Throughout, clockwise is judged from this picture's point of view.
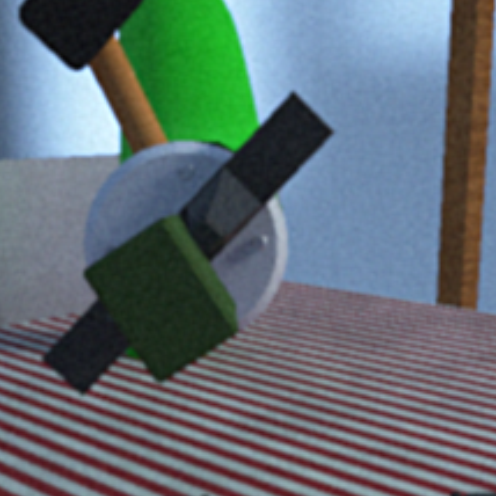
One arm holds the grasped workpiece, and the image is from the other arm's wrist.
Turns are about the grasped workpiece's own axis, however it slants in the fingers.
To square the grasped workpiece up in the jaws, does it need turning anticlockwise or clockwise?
anticlockwise
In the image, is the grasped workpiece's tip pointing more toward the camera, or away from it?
toward
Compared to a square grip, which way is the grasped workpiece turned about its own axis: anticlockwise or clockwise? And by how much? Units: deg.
clockwise, 13°
